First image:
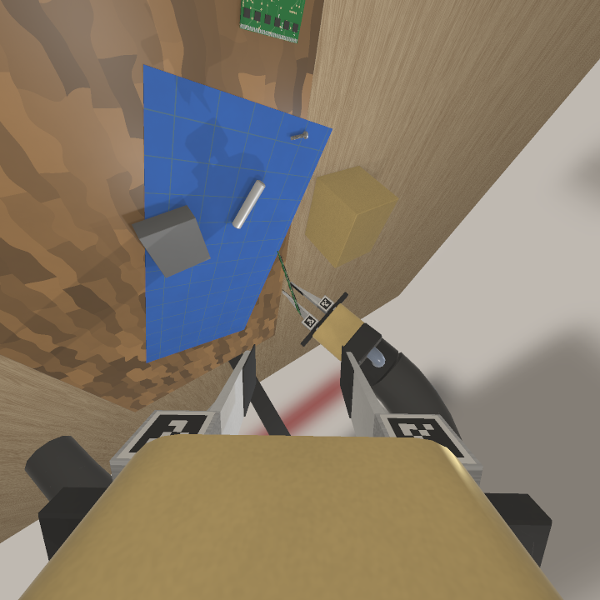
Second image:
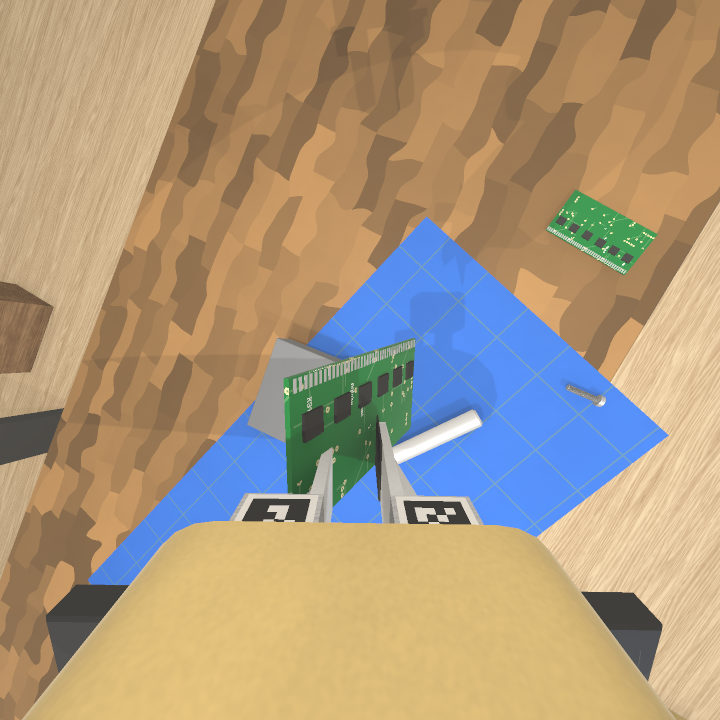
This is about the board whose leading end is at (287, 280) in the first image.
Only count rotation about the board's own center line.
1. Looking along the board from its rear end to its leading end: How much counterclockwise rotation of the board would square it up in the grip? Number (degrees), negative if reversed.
-29.6
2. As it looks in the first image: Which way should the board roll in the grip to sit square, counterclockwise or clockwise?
Counterclockwise
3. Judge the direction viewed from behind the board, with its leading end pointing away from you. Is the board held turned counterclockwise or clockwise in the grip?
Counterclockwise
